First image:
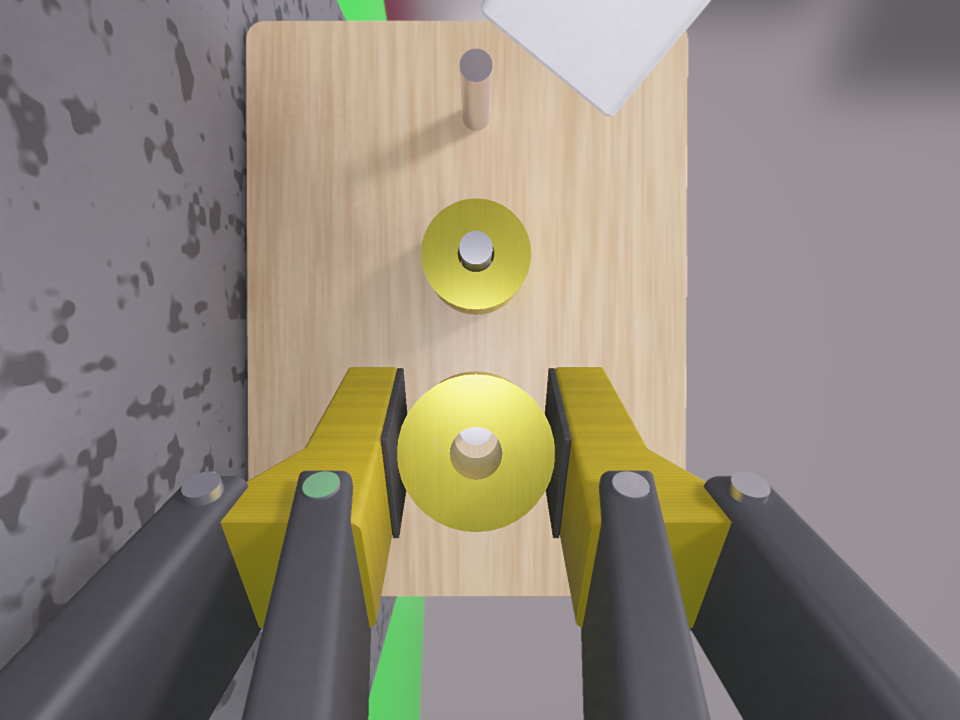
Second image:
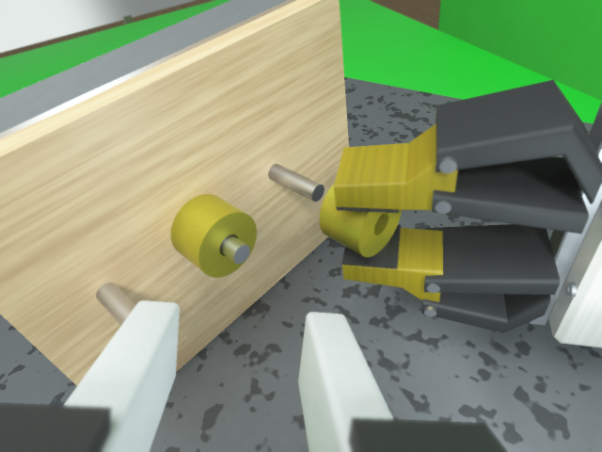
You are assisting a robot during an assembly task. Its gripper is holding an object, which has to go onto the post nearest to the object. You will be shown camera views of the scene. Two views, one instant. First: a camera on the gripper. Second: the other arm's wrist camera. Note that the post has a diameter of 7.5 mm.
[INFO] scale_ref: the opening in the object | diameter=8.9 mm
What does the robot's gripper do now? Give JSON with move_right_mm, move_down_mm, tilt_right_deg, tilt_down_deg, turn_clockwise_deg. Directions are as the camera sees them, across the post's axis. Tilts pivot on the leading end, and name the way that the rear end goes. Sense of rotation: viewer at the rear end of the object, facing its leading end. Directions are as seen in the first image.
{"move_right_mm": -0.1, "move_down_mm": 0.1, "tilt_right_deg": 0, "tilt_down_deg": 0, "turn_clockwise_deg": 0}
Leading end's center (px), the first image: [476, 436]
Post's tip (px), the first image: [475, 428]
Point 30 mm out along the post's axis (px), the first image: [475, 453]
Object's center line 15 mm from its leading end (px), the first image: [476, 449]
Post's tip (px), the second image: [318, 193]
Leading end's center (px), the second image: [341, 204]
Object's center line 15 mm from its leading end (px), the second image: [373, 220]
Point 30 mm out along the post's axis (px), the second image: [380, 223]
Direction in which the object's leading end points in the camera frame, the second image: [-0.71, -0.39, 0.58]
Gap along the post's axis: 12.3 mm
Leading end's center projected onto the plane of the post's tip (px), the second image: [318, 193]
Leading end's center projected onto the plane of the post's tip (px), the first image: [476, 427]
